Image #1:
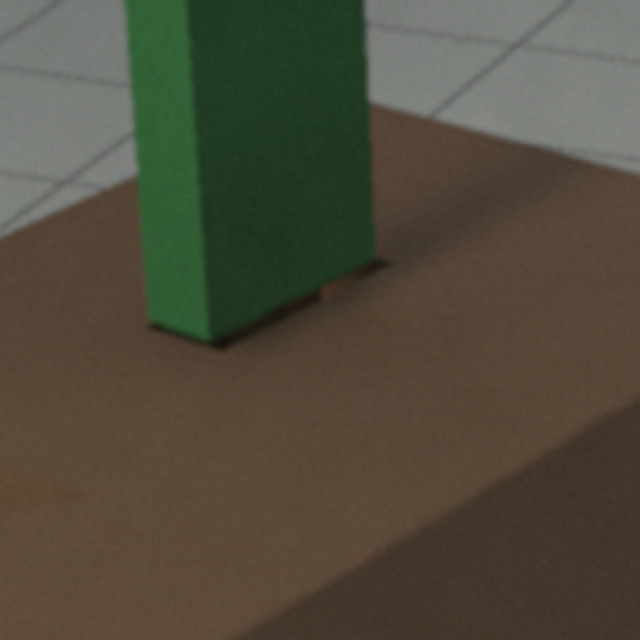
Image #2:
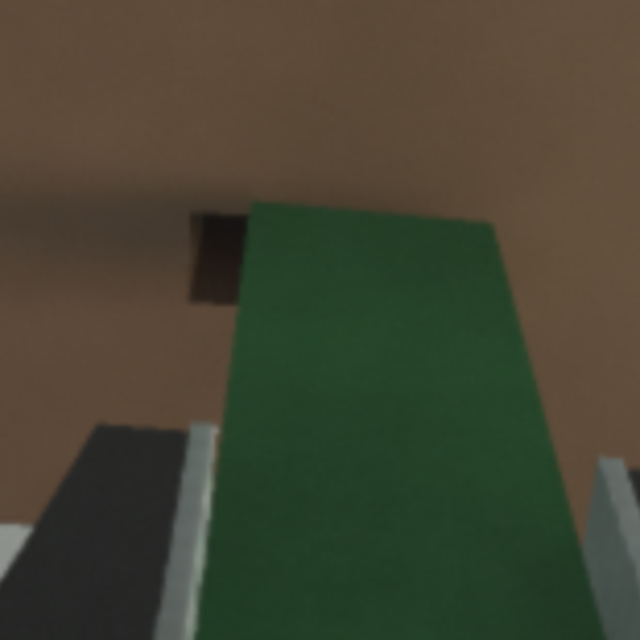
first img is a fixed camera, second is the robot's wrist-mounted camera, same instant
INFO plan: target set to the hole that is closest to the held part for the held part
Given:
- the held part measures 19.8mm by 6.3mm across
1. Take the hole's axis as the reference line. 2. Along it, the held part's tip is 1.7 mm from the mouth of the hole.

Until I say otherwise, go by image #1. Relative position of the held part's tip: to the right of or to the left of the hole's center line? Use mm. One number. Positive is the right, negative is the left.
-0.6
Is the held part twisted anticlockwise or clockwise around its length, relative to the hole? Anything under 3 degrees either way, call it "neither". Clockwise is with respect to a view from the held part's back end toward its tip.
neither
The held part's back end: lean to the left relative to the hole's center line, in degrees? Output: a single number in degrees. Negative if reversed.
0
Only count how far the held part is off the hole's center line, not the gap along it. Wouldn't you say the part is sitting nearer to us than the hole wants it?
Yes
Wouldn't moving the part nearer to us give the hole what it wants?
No
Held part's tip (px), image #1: (264, 298)
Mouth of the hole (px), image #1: (272, 294)
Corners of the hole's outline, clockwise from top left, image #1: (144, 327), (319, 240), (395, 262), (222, 351)
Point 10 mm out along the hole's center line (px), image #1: (265, 176)
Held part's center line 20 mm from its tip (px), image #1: (250, 53)
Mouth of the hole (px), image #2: (316, 266)
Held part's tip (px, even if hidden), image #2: (368, 244)
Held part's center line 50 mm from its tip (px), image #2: (385, 511)
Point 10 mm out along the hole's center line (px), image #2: (316, 306)
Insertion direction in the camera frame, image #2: [-0.01, -0.44, 0.90]
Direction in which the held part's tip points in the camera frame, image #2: [-0.01, -0.44, 0.90]
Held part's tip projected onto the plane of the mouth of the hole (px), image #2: (367, 238)
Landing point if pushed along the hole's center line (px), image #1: (265, 319)
